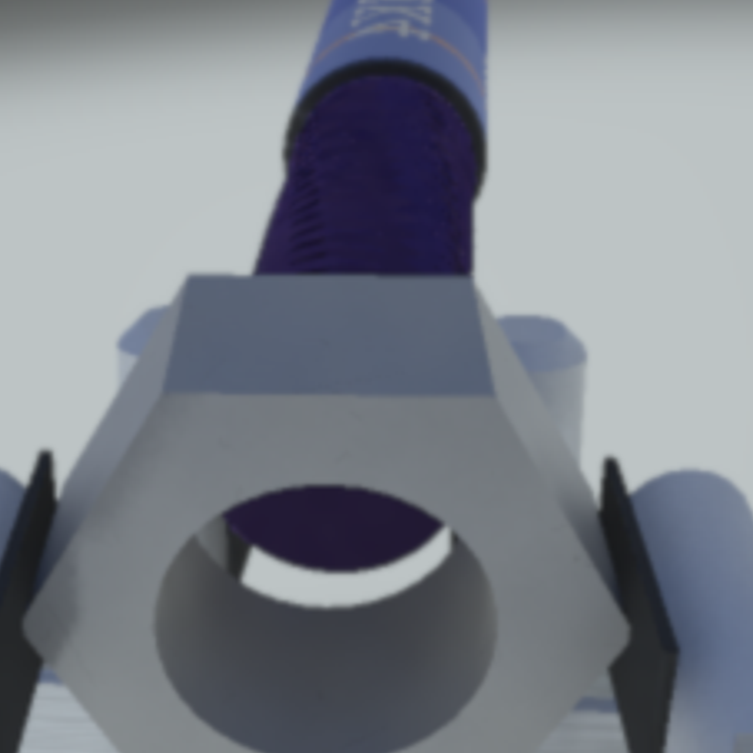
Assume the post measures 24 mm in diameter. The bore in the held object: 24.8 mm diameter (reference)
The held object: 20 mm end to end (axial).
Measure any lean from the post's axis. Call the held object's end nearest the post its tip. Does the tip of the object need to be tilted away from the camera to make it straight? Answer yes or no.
no
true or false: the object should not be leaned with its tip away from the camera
true
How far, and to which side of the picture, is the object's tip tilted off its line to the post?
5° to the left
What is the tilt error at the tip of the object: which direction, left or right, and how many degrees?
Left, 5°
